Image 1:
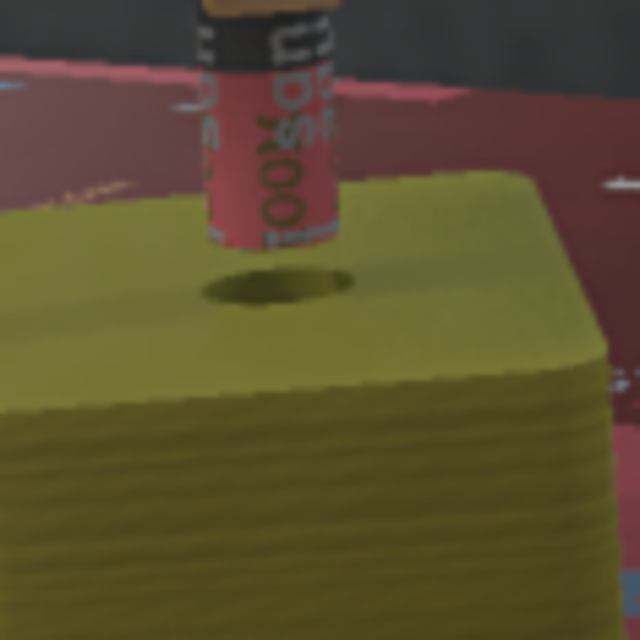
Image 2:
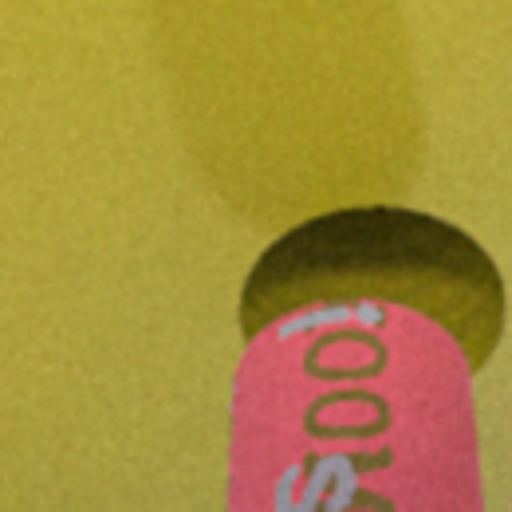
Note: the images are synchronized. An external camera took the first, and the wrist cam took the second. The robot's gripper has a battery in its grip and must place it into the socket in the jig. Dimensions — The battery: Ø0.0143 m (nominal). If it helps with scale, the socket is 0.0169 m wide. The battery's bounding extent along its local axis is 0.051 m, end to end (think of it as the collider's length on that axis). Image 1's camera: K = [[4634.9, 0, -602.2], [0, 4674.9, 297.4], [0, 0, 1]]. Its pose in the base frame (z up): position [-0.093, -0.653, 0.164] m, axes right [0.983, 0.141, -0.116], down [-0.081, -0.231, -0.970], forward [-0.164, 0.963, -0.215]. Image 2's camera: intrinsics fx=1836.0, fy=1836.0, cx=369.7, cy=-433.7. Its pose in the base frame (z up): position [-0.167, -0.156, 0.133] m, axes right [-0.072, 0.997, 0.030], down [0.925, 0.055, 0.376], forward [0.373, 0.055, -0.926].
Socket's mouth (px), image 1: (277, 286)
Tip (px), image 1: (274, 236)
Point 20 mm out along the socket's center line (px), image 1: (263, 107)
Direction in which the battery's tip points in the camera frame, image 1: [0.10, 0.97, 0.22]
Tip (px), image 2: (352, 385)
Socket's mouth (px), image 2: (373, 312)
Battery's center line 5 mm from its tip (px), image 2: (353, 455)
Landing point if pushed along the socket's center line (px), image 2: (350, 312)
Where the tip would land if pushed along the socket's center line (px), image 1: (278, 289)
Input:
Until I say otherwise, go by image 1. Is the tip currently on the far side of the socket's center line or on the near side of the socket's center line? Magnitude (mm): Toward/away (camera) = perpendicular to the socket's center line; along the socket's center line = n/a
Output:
1.4 mm to the near side
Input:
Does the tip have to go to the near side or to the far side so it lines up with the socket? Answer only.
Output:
Far side
